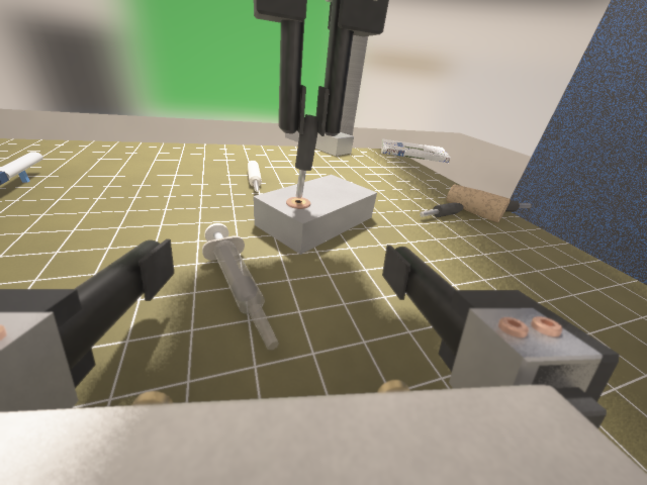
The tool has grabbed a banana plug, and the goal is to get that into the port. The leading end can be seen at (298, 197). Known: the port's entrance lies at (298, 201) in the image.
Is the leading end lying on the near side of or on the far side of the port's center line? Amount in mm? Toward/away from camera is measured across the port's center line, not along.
0.0 mm
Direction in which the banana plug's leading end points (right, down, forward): [-0.19, 0.85, 0.50]
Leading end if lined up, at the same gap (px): (298, 197)
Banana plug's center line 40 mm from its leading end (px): (309, 127)
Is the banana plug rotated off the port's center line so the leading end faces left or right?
Left
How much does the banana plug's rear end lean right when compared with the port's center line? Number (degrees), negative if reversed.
5
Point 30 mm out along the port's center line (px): (301, 151)
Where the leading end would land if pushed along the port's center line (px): (298, 201)
